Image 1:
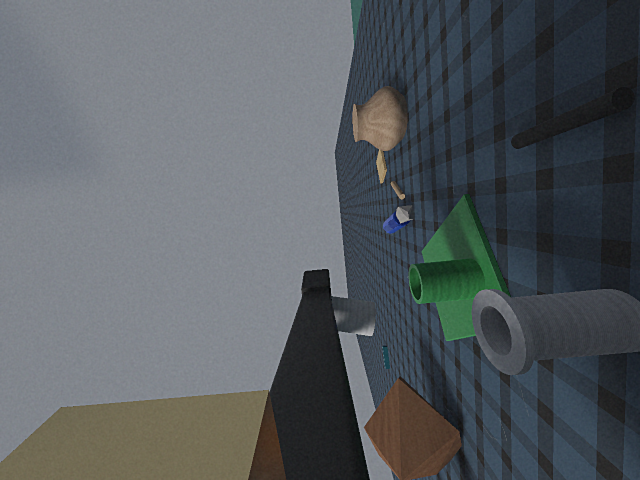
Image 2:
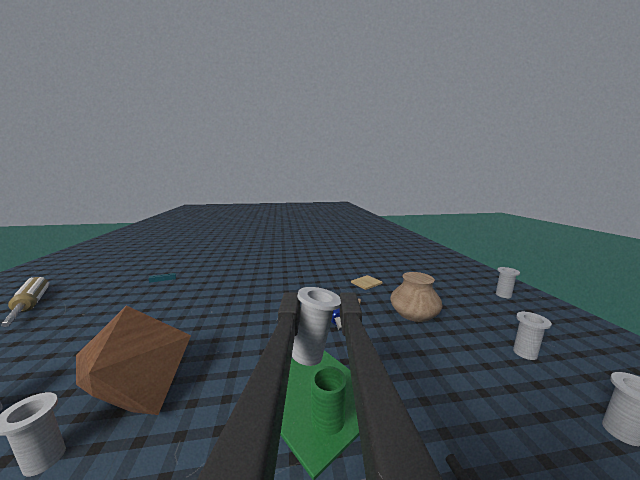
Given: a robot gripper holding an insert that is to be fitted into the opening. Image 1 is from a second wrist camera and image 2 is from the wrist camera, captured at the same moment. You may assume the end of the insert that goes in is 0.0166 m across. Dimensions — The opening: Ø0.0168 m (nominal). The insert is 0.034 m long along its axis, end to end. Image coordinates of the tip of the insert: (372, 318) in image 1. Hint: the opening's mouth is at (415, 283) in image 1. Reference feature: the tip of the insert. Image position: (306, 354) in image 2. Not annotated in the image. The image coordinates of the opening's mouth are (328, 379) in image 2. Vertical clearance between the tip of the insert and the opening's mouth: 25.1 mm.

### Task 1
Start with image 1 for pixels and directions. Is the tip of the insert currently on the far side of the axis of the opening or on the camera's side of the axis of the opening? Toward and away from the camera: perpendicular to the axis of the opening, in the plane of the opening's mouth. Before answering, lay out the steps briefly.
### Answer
Image 1: tip at (372, 318), opening at (415, 283)
Image 2: tip at (306, 354), opening at (328, 379)
Let g be the gap along the axis, d the offset away from image 1's camera, and s the offset downward in image 1
s ≈ 15.5 mm
In image 1 it looks 22.9 mm out along the axis: 0.95 g + 0.3 d - 0.02 s = 22.9
In image 2 it looks -11.7 mm across the axis (right is positive): -0.54 d - 0.84 s = -11.7
Solving: g = 25.2 mm, d = -2.4 mm
So: camera's side
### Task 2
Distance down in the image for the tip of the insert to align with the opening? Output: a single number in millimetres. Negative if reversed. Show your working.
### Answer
Tip at (372, 318), opening at (415, 283)
Gap along the axis ≈ 25.1 mm
Pushed straight in, it lands at (422, 314)
Its miss has a component of 31.2 px down in the image
Scale that way ≈ 2.02 px/mm
Offset = 31.2 / 2.02 = 15.4 mm
So: -15.4
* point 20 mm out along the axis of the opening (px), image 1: (377, 287)
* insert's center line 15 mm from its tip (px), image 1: (342, 314)
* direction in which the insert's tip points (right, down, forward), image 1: [0.99, 0.13, -0.06]
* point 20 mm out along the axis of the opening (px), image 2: (328, 350)
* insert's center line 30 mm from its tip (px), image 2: (318, 302)
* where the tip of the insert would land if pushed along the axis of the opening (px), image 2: (307, 393)
